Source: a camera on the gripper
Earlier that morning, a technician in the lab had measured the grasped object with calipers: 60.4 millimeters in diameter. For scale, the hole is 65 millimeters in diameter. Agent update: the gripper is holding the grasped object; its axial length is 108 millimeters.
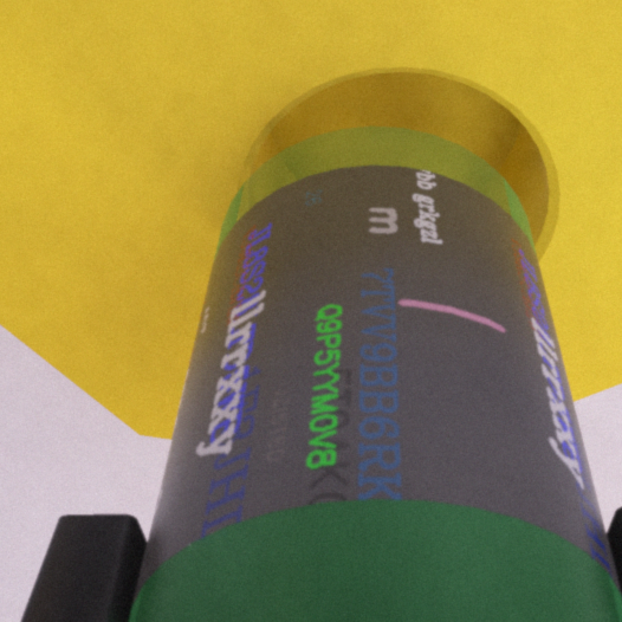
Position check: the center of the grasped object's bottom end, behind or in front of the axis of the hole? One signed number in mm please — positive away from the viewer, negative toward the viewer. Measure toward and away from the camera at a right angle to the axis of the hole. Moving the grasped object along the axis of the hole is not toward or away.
-3
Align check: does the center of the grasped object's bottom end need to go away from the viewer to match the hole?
yes
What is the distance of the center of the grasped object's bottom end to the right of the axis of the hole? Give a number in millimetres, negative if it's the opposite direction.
-5
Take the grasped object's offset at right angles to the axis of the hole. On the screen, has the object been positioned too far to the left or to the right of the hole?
It has been positioned too far to the left.
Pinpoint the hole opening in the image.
(398, 215)
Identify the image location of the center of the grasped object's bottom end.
(376, 256)
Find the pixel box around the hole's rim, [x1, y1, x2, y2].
[247, 77, 549, 324]
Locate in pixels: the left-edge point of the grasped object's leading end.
(232, 259)
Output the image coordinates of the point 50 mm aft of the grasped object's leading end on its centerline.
(377, 465)
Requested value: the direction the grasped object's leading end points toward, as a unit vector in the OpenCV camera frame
[-0.02, -0.63, 0.77]
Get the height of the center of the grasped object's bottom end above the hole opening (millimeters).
18 mm
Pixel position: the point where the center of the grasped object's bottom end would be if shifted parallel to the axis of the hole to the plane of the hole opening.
(376, 204)
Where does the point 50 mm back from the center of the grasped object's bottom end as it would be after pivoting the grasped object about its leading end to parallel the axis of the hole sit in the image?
(376, 466)
